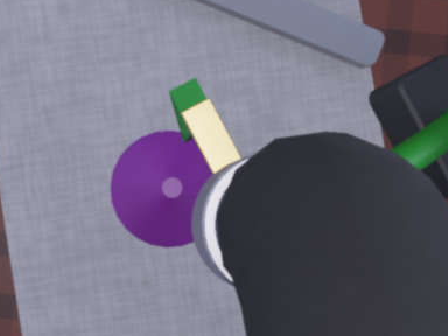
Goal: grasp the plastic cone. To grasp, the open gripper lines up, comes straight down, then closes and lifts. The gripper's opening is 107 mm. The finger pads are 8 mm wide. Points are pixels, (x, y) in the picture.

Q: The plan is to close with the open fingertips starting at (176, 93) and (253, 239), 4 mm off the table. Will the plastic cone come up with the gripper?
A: No.
